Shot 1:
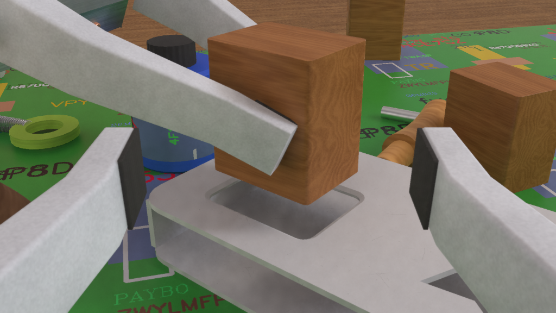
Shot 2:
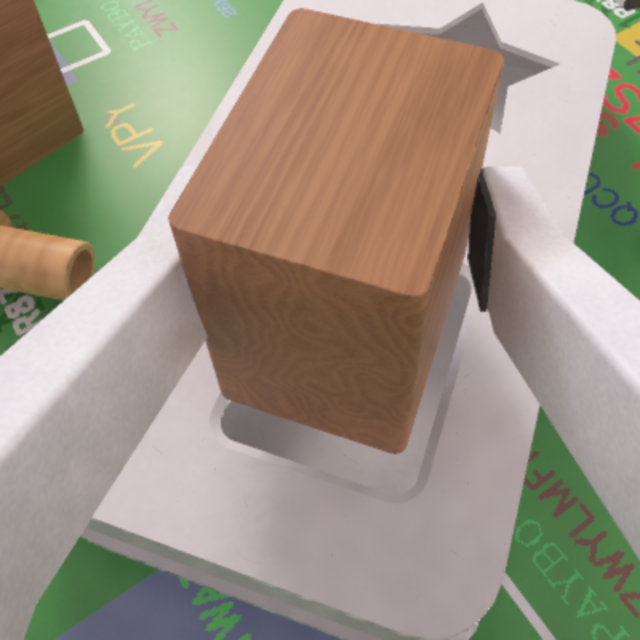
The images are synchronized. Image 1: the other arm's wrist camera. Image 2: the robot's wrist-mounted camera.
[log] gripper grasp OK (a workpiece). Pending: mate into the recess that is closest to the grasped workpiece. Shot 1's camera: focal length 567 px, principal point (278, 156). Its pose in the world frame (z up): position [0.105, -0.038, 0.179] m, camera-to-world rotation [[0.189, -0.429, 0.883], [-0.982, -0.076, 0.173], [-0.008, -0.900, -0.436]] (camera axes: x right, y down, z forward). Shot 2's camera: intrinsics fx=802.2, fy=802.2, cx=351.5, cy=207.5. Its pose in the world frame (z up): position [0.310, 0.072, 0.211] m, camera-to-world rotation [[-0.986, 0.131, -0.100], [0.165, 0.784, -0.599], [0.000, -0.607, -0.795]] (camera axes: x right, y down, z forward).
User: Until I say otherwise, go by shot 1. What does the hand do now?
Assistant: It's lined up and straight, so guide it straight in.
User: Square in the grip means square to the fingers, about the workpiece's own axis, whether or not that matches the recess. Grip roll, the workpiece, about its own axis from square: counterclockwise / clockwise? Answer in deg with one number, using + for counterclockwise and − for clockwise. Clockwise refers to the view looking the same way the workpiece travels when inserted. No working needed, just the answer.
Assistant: -19
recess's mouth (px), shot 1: (284, 195)
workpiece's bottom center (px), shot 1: (286, 170)
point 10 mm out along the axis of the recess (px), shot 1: (284, 173)
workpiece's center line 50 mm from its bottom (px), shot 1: (286, 43)
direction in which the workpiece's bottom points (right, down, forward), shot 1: [0.01, 0.90, 0.44]
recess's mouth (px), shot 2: (353, 347)
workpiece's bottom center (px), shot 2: (350, 316)
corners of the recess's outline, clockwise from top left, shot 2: (306, 227), (476, 274), (411, 499), (212, 431)
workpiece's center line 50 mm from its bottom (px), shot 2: (349, 138)
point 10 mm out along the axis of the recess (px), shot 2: (353, 323)
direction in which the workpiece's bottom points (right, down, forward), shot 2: [0.00, 0.61, 0.79]
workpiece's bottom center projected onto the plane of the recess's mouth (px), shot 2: (350, 345)
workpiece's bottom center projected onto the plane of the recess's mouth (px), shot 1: (286, 195)
